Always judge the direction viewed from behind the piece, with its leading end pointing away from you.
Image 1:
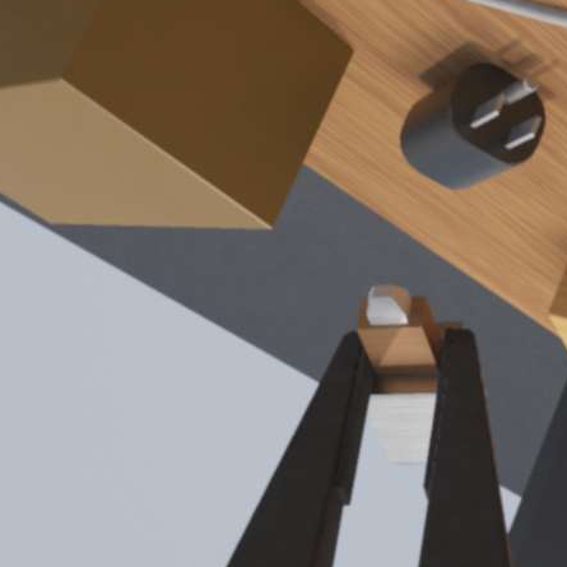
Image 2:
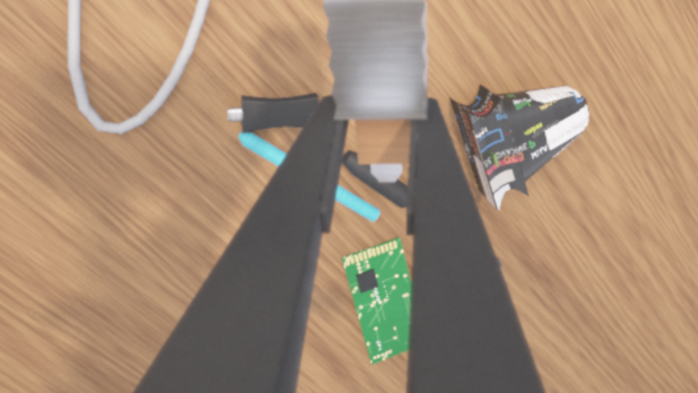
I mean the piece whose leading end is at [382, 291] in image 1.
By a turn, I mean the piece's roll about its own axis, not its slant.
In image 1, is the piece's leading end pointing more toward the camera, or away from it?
toward

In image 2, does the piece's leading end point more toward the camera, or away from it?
away
